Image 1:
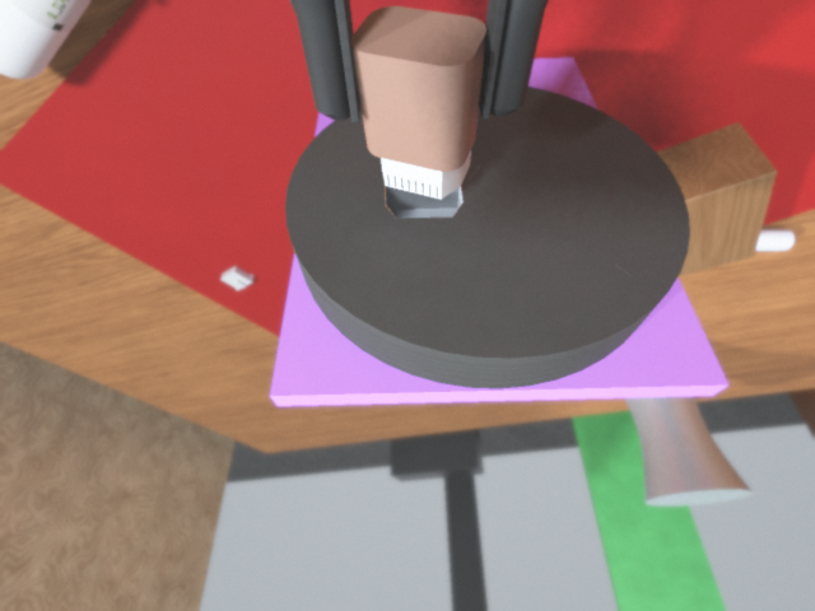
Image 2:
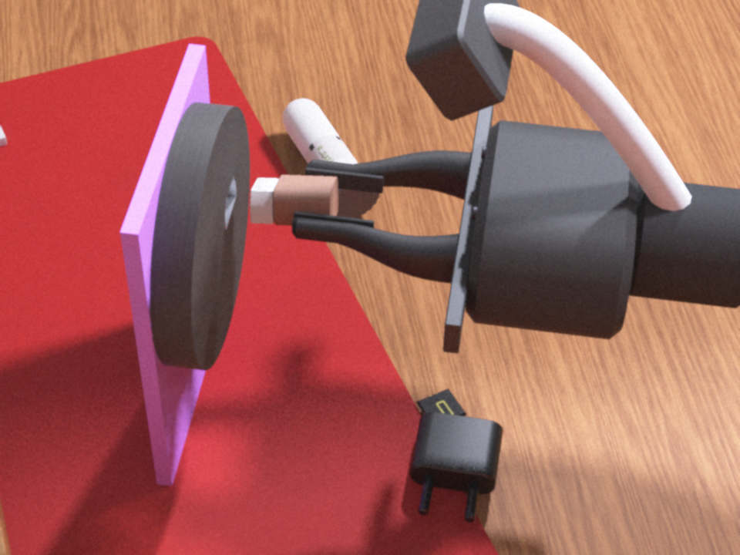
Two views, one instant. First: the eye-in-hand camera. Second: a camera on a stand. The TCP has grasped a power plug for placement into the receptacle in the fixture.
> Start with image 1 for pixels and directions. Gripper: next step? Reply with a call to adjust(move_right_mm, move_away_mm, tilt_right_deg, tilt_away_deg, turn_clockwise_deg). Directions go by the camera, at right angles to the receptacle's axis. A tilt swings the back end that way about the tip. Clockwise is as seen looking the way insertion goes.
adjust(0.5, 2.1, 2, 5, -22)
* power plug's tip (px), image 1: x=422, y=174
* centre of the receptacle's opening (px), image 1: x=423, y=199
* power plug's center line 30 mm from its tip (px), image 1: x=418, y=45
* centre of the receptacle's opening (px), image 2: x=230, y=200
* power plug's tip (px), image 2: x=254, y=199
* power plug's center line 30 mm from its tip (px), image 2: x=329, y=201
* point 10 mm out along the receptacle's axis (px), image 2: x=255, y=203
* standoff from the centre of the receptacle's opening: 9.9 mm
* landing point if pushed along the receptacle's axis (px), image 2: x=230, y=196
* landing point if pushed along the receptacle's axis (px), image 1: x=421, y=205

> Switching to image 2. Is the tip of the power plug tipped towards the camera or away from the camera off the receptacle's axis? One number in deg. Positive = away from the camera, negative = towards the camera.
2

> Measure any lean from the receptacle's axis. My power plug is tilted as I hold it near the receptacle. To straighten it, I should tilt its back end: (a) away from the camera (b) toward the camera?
a

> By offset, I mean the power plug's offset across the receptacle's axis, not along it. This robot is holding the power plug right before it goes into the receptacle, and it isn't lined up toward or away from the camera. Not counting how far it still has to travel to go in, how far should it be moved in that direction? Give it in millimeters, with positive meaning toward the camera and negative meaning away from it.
-1.0 mm

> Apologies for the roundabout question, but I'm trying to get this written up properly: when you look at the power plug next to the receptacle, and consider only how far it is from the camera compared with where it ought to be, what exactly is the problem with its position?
It's too close to the camera
